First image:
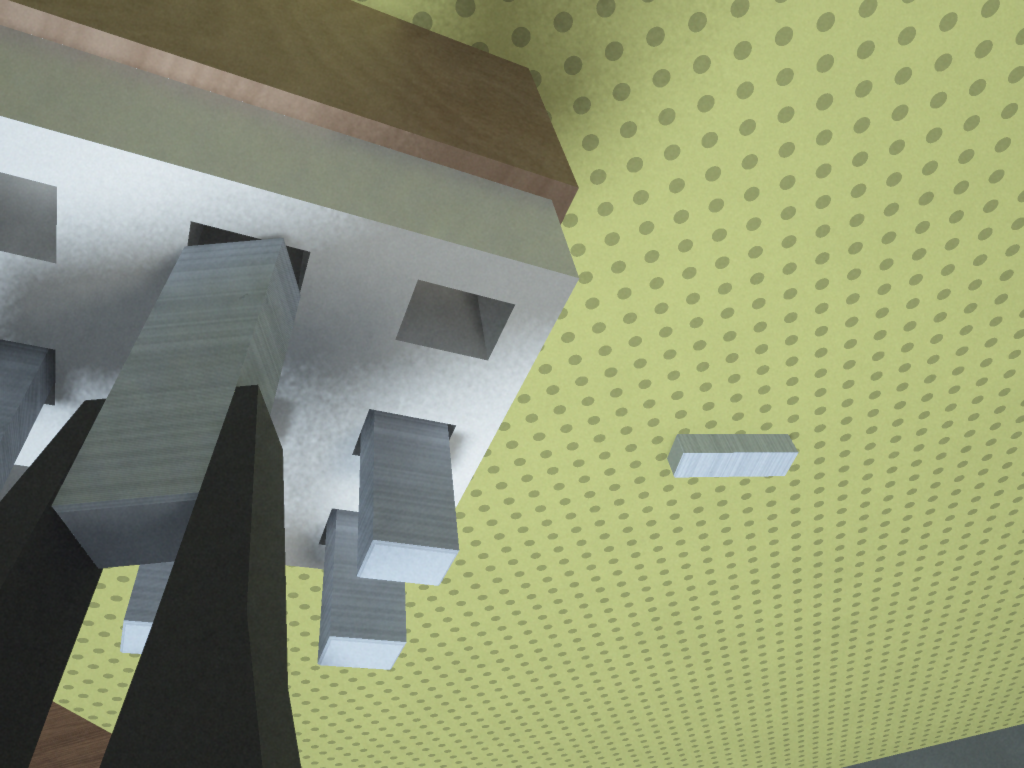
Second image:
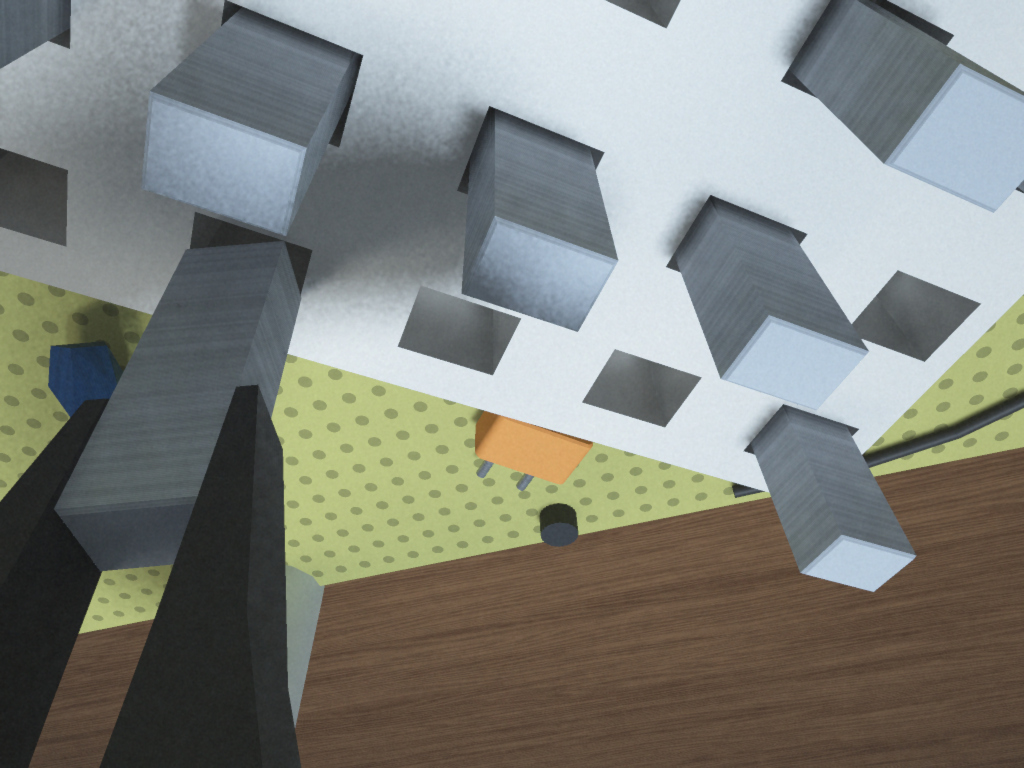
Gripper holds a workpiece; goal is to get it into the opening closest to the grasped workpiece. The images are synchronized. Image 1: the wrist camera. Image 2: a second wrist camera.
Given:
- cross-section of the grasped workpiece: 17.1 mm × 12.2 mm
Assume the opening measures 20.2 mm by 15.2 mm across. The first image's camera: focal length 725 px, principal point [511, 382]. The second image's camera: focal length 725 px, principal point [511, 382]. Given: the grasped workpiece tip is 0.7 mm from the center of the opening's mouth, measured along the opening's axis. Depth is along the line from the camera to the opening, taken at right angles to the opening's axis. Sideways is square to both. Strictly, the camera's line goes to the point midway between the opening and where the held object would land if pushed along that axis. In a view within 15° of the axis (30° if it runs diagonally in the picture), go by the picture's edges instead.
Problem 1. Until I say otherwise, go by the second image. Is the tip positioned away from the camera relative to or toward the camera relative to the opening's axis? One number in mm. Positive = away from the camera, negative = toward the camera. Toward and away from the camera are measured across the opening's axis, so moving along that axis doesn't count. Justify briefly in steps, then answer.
The second image: tip at [246, 272], opening at [247, 266]
The first image: tip at [245, 270], opening at [245, 271]
Let g be the gap along the axis, d the offset away from the second image's camera, and s the offset to the right in the second image
s ≈ 0.2 mm
In the second image it looks 1.1 mm out along the axis: 0.58 g + 0.81 d = 1.1
In the first image it looks -0.3 mm out along the axis: 0.57 g - 0.81 d - 0.14 s = -0.3
Solving: g = 0.7 mm, d = 0.8 mm
Final answer: 0.8

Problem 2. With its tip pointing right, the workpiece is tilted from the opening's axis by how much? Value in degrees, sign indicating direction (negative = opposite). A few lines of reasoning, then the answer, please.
Tip at [246, 272]
50 mm back along its center line: [168, 483]
If it were straight, that would be at [142, 478]
The difference has a component of 25.4 px right
At about 8.4 px/mm, that's 25.4 / 8.4 = 3.0 mm
Its tail end leans asin(3.0 / 50) = 3° that way, so its tip points left
Final answer: -3

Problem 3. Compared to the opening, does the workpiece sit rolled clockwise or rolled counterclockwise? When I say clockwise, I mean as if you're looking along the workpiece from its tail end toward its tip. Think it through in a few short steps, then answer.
Across its tip, its midline runs from [201, 276] to [290, 268]
Matched to the opening, that would run from [199, 260] to [290, 285]
So it's rolled about 25° counterclockwise
Final answer: Counterclockwise

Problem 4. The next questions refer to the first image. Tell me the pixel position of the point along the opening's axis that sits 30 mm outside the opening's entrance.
[218, 382]

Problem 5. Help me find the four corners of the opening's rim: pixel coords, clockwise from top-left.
[190, 221], [310, 251], [293, 316], [180, 291]

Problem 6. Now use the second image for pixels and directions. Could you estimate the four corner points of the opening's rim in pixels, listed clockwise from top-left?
[194, 211], [312, 250], [295, 315], [184, 282]

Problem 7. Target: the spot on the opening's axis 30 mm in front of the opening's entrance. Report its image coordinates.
[194, 370]

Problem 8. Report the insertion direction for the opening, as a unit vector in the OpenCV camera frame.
[-0.02, -0.64, 0.77]

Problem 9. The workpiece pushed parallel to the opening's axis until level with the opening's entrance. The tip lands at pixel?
[247, 270]

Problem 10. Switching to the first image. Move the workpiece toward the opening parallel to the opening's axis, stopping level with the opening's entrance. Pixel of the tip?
[245, 267]
